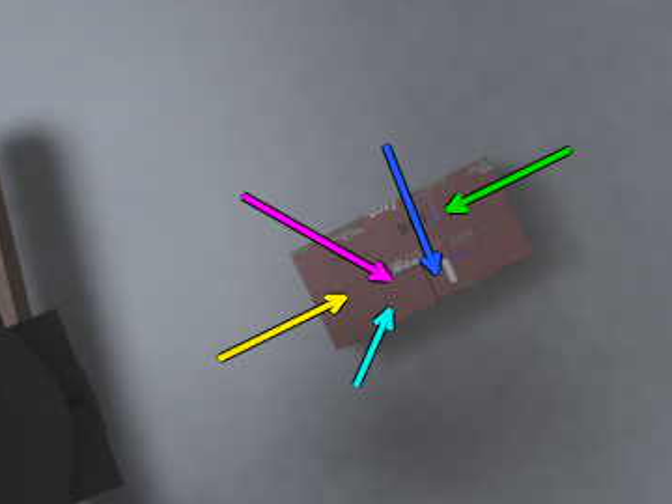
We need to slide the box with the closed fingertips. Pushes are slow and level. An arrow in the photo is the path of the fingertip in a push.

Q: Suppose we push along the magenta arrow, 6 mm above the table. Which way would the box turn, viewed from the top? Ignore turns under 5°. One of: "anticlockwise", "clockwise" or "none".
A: anticlockwise
